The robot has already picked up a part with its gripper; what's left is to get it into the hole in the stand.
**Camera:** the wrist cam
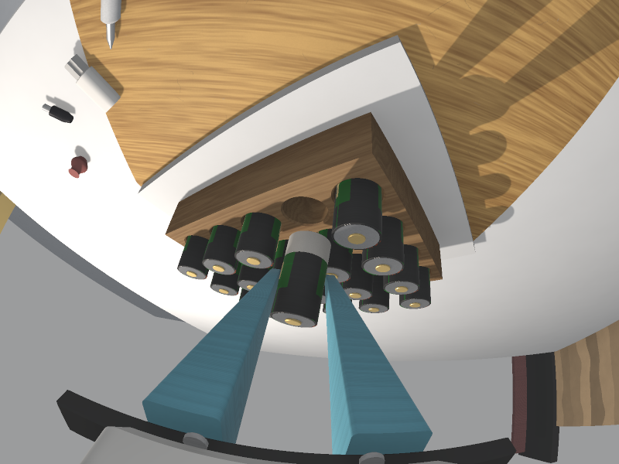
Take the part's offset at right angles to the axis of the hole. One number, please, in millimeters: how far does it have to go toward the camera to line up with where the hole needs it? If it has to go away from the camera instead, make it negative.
+7.7 mm

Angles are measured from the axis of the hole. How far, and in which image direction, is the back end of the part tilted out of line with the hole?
3° to the left

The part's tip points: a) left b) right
b

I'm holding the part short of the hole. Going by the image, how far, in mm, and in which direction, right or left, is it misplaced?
5.7 mm, right
